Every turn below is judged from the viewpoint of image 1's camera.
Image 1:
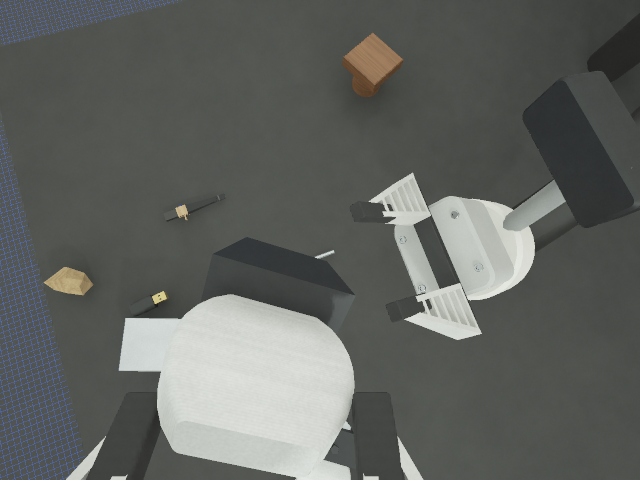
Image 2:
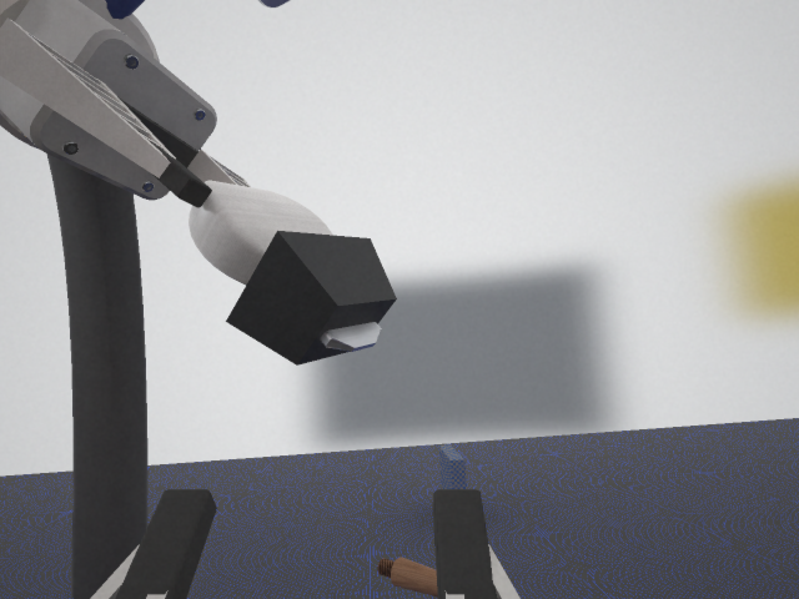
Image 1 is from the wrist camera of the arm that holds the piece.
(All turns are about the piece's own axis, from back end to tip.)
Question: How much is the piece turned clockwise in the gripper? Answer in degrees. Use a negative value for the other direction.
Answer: +19
